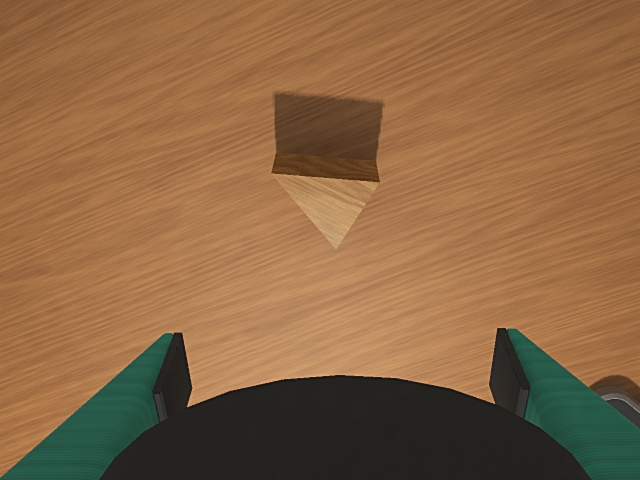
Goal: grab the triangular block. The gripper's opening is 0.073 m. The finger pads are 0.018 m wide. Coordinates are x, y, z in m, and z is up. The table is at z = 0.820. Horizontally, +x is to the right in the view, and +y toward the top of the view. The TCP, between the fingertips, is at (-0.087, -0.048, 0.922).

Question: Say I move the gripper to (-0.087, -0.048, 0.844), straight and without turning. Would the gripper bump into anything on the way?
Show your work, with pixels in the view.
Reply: Path of the gripper's tip: (339, 358) to (336, 213)
Height above the table: 0.102 m to 0.024 m
Nothing is in the way.
Answer: No.
